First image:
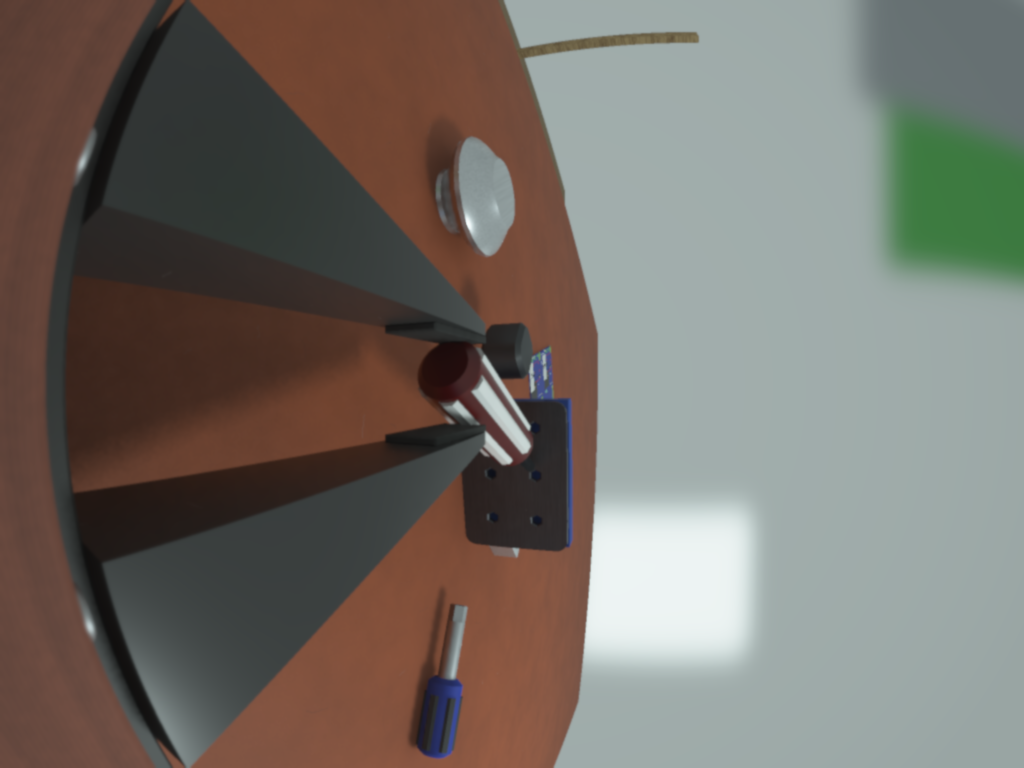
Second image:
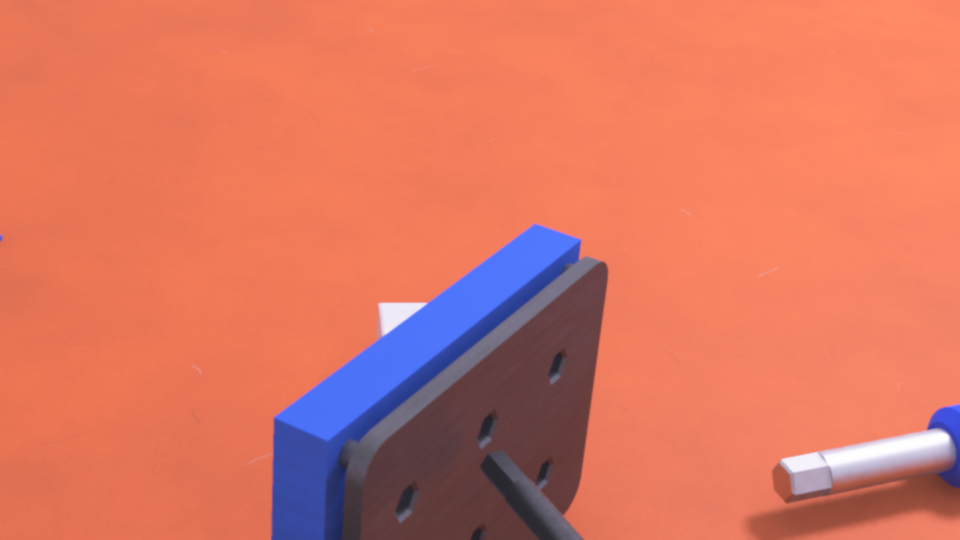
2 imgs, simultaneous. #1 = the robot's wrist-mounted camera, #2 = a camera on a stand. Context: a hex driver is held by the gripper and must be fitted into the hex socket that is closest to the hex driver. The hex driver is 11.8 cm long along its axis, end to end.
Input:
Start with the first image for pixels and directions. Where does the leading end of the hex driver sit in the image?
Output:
x=530, y=467
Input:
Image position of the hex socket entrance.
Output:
x=535, y=475
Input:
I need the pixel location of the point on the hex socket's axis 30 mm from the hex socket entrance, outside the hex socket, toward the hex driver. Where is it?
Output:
x=521, y=491
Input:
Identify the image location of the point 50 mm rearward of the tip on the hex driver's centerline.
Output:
x=505, y=437
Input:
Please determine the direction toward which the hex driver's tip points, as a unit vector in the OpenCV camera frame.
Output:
[0.27, 0.45, 0.86]
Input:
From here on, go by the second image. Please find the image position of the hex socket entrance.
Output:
x=487, y=429
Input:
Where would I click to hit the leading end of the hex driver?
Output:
x=492, y=461
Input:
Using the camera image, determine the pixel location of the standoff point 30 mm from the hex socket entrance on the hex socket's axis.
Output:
x=629, y=487
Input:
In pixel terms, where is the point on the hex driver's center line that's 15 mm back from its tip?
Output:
x=533, y=508
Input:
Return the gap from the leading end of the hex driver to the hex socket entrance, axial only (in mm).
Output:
5.0 mm
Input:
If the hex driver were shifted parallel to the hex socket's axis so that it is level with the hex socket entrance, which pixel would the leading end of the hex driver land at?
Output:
x=469, y=452
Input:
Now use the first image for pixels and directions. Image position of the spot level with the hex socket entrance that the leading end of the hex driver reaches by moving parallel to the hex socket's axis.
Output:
x=532, y=464
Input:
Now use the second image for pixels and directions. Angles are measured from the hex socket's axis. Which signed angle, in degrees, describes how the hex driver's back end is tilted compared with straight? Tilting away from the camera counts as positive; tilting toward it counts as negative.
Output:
-24°
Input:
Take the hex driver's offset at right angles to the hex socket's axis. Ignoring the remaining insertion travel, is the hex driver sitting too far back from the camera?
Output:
No.
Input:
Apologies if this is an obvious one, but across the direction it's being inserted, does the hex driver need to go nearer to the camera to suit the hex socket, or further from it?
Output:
further
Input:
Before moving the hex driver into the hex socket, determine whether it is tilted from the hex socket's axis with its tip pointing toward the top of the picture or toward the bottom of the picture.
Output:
up
